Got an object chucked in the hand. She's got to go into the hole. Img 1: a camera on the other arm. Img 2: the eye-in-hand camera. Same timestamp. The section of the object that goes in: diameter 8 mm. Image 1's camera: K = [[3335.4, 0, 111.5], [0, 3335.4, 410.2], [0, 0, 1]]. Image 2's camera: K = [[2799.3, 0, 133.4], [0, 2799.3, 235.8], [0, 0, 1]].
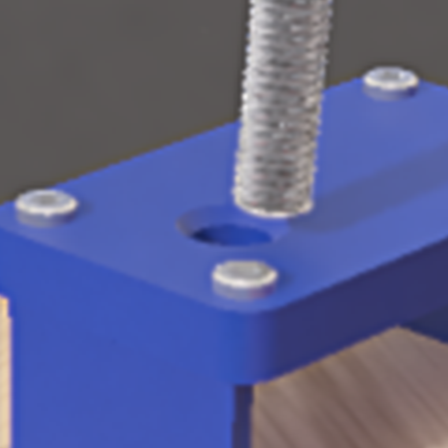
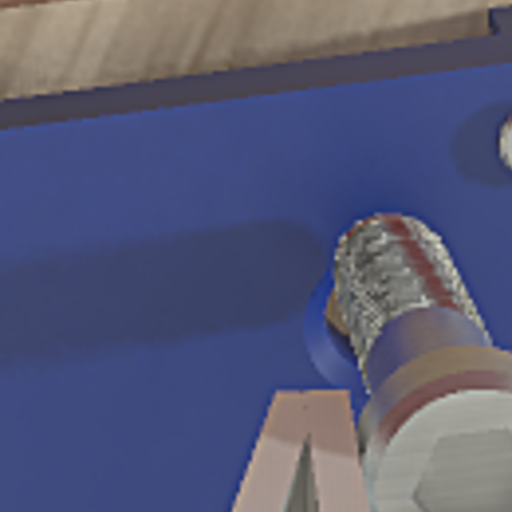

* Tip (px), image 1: (272, 203)
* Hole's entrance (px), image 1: (232, 224)
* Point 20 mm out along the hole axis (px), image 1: (237, 38)
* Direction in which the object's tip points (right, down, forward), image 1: [-0.07, 0.88, 0.47]
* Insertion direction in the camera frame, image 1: [-0.01, 0.91, 0.42]
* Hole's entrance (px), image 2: (387, 324)
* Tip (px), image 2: (389, 268)
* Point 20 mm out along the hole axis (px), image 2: (420, 433)
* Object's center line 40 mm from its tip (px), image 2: (464, 451)
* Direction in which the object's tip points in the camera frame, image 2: [-0.01, -0.24, 0.97]
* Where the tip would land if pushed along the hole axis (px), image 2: (383, 249)
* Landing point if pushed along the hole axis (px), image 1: (270, 239)
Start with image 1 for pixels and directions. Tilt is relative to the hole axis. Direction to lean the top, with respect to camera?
Away from the camera.
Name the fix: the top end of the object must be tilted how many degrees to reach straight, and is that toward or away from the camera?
3 degrees away from the camera
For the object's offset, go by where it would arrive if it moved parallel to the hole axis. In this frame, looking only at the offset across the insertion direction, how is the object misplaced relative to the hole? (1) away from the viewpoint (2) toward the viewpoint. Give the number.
2
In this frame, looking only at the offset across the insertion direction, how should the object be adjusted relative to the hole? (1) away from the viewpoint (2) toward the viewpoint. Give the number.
1
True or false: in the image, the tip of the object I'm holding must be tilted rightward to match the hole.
True
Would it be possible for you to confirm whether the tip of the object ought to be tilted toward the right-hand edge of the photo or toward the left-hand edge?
It ought to be tilted toward the right-hand edge.
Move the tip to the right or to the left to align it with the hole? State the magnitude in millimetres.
Left, 4.0 mm
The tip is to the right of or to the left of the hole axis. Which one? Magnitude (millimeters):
Right, 4.0 mm
